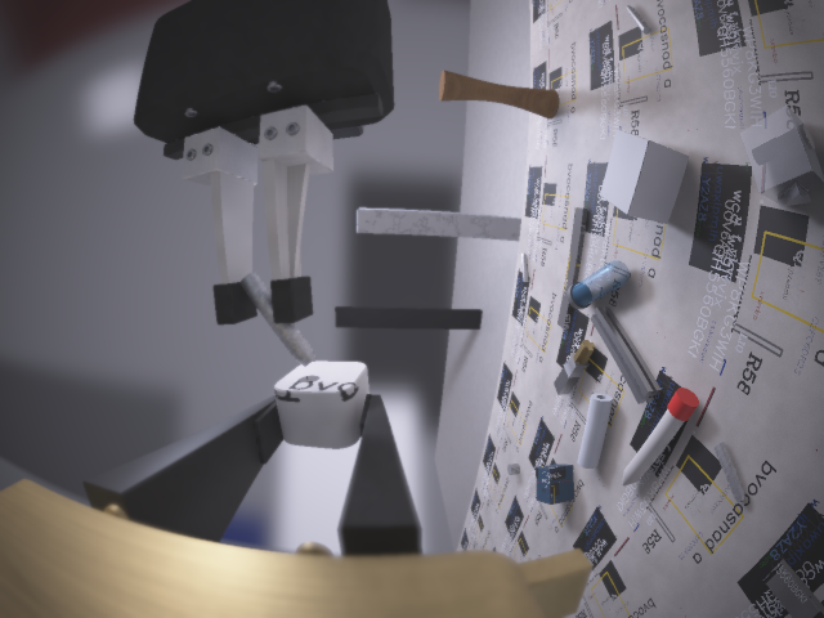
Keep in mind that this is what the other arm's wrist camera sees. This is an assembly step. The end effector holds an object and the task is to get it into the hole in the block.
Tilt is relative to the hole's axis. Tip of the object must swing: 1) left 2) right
1

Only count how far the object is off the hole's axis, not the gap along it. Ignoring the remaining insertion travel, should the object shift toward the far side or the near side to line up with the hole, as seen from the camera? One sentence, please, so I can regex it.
It should shift toward the far side.

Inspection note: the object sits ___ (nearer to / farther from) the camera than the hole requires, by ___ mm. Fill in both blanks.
Nearer to, 6.6 mm

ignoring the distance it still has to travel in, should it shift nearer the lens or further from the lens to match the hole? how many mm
further from the lens, 6.6 mm

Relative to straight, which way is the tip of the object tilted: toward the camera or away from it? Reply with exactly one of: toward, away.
toward

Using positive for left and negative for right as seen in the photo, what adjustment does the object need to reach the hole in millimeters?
+1.3 mm
